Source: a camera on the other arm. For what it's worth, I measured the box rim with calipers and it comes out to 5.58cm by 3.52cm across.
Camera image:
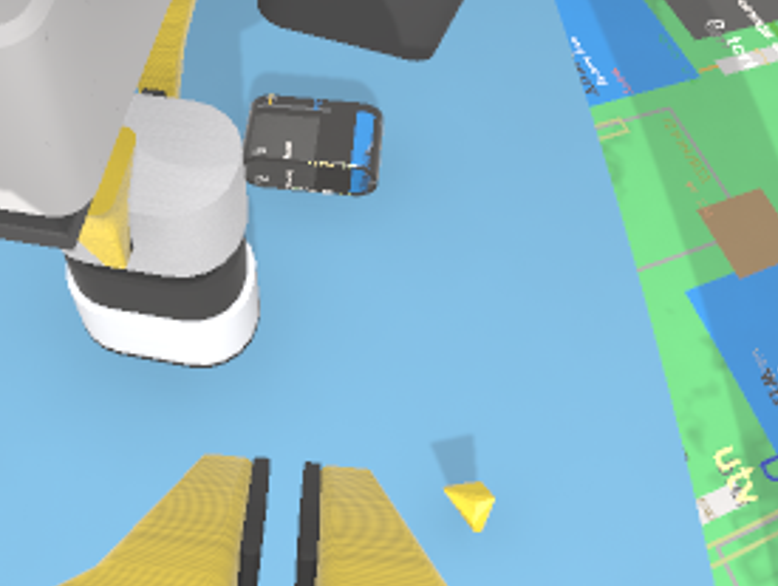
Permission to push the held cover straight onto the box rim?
Yes. It's lined up and straight, so guide it straight on.
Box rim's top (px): (151, 234)
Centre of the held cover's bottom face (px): (145, 213)
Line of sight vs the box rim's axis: 34°
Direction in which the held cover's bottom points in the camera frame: [-0.04, 0.56, 0.83]
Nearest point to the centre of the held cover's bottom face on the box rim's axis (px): (146, 212)
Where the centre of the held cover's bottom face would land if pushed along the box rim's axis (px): (151, 235)
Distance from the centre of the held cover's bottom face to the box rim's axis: 0 mm
